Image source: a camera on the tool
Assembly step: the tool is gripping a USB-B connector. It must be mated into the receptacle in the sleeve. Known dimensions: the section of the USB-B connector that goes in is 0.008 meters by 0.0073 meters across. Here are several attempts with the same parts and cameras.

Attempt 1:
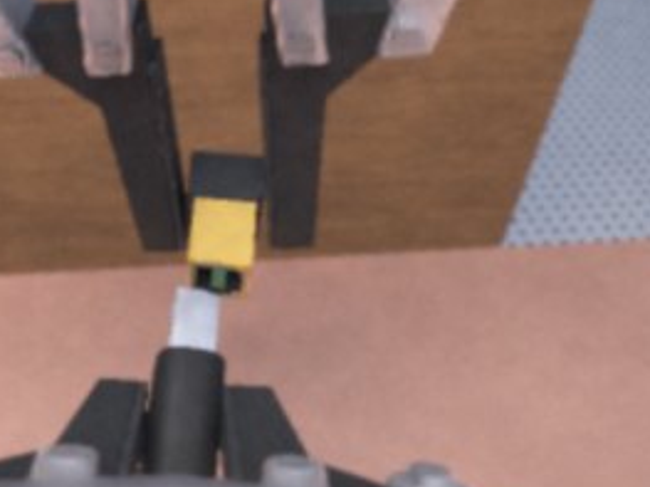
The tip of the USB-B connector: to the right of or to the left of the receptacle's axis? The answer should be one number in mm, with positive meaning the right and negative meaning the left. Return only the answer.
-3.5
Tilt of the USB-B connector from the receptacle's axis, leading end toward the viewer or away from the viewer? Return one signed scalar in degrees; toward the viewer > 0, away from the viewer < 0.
2.9
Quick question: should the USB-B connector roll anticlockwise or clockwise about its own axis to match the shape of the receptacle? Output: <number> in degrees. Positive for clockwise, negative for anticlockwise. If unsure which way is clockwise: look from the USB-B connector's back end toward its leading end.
-7.0

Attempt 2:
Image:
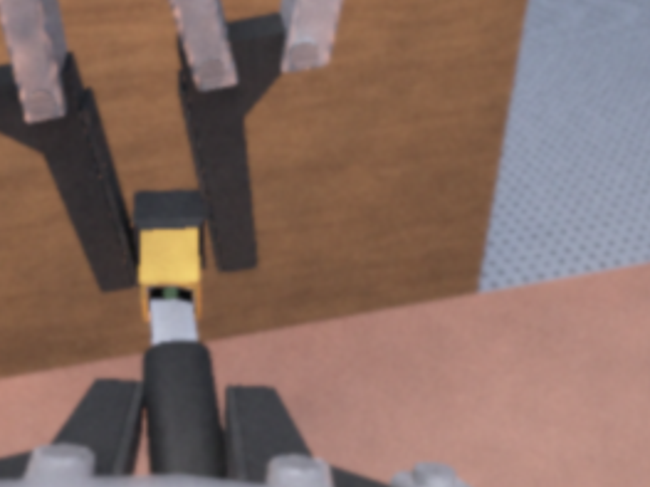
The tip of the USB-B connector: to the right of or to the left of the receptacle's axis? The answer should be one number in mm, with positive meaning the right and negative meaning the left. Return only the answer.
-0.1
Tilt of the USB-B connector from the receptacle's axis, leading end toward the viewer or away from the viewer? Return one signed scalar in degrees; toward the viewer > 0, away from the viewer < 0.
-4.9
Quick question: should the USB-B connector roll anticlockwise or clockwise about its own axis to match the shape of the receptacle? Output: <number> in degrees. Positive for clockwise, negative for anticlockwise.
-3.7

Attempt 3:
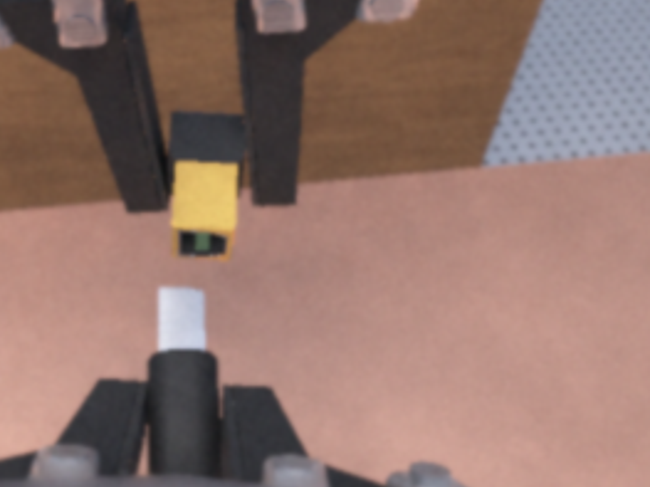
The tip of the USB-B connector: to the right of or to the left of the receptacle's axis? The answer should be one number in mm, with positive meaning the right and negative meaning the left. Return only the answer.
-3.1
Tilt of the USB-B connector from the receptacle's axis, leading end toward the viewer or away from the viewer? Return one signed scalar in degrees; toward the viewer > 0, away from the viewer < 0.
0.1
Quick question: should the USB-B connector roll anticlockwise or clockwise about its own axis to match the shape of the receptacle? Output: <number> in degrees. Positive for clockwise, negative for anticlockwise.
0.0

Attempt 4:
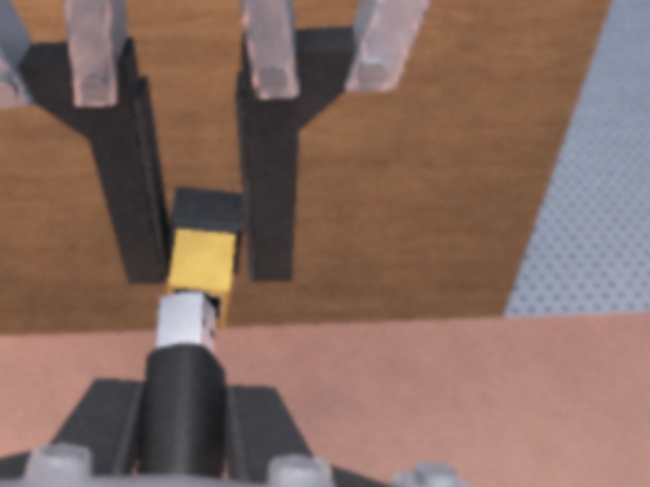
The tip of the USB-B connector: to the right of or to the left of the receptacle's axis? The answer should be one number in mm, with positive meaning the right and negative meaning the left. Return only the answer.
-1.5
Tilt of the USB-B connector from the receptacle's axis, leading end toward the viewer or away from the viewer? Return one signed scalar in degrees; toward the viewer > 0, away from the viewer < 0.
2.2
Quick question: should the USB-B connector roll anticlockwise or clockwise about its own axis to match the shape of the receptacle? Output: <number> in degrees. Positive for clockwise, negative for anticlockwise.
25.6

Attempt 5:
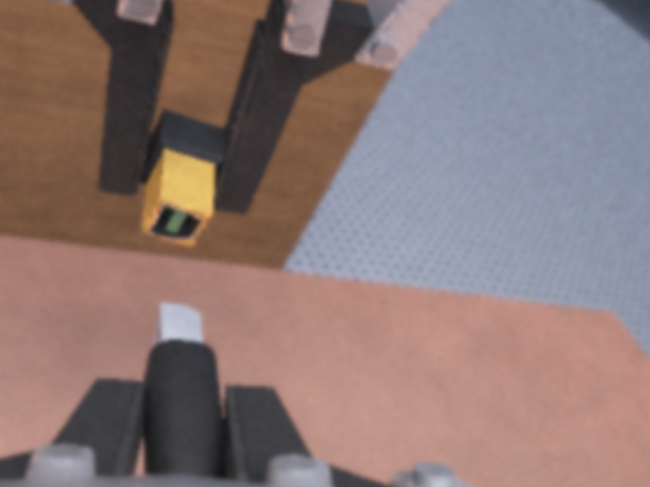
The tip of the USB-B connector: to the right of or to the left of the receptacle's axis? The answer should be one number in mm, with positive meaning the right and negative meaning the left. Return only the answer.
1.4
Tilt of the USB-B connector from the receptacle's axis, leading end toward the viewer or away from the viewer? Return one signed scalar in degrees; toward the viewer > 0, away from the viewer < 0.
-16.7
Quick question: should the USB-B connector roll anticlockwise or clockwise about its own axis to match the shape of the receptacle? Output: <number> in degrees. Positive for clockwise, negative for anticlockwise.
10.0

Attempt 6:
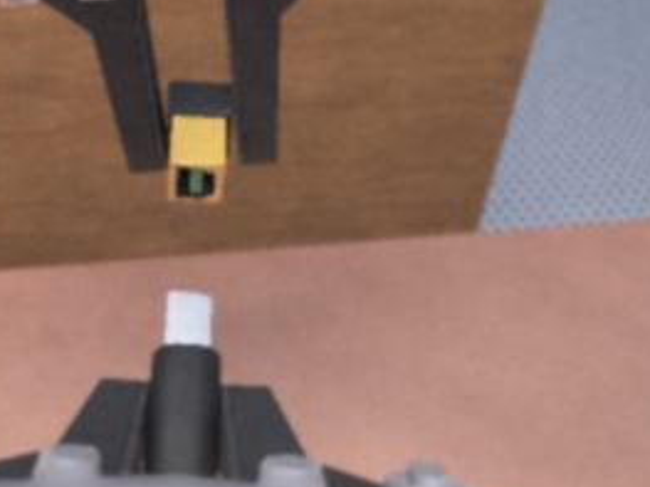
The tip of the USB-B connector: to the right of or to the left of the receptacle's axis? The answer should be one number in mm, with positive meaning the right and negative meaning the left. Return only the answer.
0.0
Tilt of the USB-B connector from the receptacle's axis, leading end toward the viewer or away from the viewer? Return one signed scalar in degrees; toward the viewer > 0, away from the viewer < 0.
0.0
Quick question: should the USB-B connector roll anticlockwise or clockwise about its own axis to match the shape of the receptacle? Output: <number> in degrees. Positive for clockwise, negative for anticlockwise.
0.0

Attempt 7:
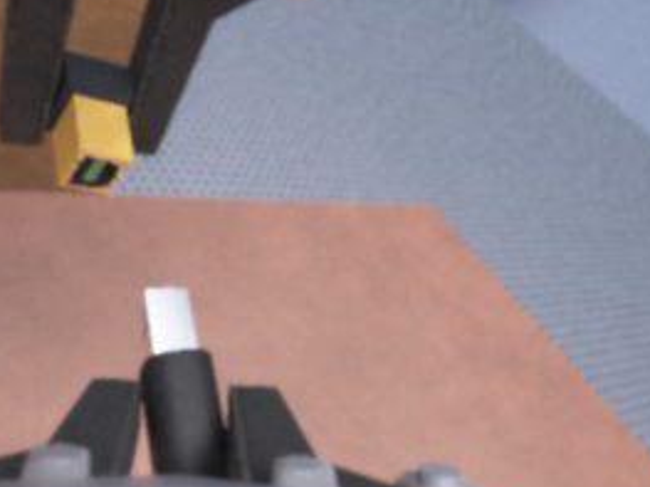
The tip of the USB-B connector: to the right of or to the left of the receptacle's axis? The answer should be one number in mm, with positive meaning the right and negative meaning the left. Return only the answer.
8.5
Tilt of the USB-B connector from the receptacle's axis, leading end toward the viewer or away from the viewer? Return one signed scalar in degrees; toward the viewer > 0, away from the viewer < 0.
4.6
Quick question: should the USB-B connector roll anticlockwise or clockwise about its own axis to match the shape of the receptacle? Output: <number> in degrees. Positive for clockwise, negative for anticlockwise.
18.8

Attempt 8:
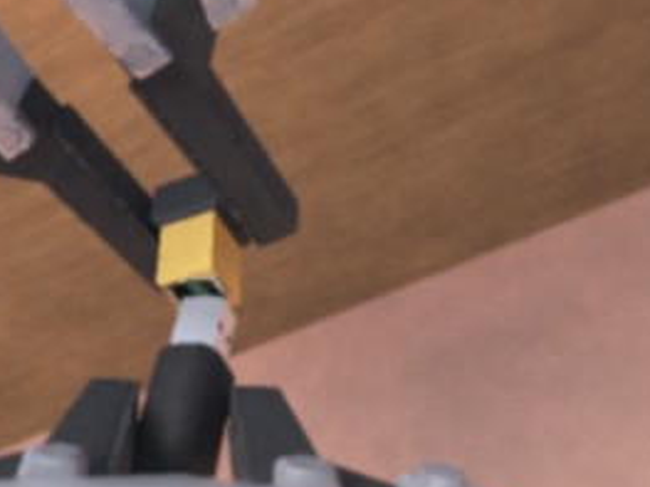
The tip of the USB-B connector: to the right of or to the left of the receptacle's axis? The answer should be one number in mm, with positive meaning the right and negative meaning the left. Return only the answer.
2.3
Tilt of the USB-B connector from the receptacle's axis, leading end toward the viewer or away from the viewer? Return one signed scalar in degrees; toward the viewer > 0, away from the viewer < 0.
-2.0
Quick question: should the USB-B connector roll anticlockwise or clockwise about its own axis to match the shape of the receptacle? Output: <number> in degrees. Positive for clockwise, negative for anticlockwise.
-3.6
